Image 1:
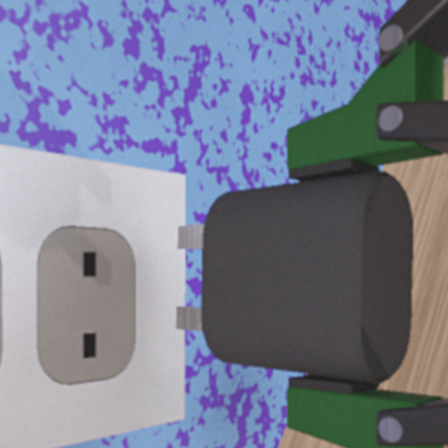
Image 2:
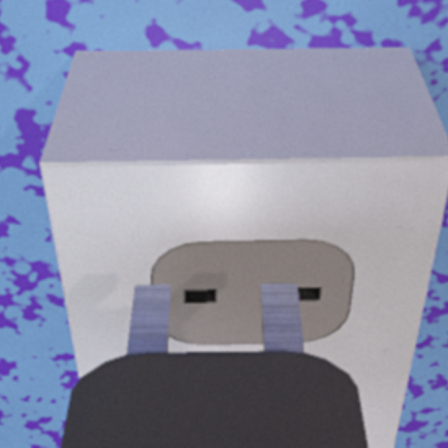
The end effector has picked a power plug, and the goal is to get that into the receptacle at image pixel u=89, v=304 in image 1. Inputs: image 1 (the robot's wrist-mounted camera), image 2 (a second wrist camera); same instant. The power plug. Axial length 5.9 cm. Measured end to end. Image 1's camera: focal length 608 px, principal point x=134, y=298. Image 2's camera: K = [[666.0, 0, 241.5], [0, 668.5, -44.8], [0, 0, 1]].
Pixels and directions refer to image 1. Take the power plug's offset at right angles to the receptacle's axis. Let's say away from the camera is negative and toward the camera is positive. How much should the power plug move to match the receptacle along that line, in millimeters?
+21 mm
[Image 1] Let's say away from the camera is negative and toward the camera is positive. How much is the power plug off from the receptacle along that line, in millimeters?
-21 mm
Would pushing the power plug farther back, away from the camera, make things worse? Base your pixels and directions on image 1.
Yes
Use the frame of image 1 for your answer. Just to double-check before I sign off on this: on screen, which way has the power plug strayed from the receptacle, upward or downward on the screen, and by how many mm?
Upward, 8 mm
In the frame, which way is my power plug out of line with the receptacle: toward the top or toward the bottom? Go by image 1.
top
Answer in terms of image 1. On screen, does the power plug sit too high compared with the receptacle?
Yes
